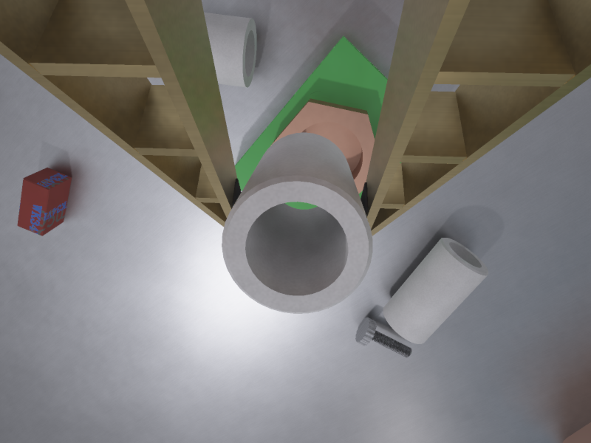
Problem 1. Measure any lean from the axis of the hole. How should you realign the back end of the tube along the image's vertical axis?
Tilt it down

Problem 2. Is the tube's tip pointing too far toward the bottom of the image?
Yes

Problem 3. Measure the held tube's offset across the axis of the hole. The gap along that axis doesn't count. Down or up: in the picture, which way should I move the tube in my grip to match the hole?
down

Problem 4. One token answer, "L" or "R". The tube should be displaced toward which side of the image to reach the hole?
R

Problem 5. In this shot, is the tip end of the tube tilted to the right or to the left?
It's tilted to the left.

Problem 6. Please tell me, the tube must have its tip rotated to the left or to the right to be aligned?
To the right.
